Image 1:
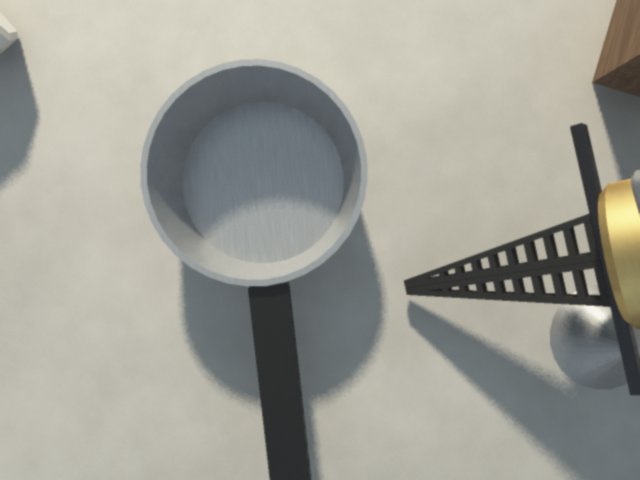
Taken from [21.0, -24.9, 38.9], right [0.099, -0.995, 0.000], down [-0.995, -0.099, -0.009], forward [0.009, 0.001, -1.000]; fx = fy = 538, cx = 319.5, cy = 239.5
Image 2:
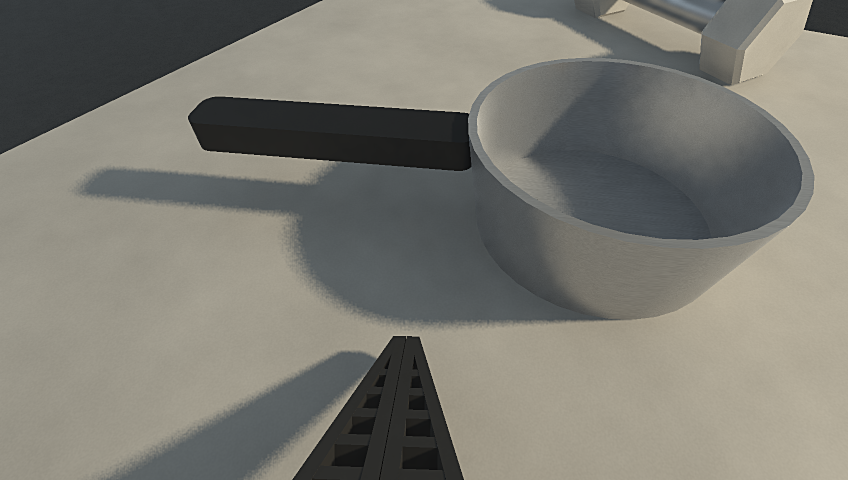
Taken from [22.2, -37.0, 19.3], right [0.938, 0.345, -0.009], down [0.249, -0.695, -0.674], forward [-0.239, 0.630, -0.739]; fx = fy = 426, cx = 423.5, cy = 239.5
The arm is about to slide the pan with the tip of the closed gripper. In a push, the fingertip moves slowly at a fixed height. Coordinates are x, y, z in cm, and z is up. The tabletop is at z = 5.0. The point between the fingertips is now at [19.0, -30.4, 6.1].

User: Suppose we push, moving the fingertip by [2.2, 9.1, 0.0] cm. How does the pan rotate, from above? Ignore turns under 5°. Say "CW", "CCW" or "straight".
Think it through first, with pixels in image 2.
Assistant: The push goes from [406, 343] to [522, 191].
In image 2, it goes mostly up.
The center of mass is at [580, 188]. Projected to the push's height, it's at [576, 202].
The push's line passes left of the center of mass.
Pushing up, left of the center of mass, turns it clockwise.
Answer: CW
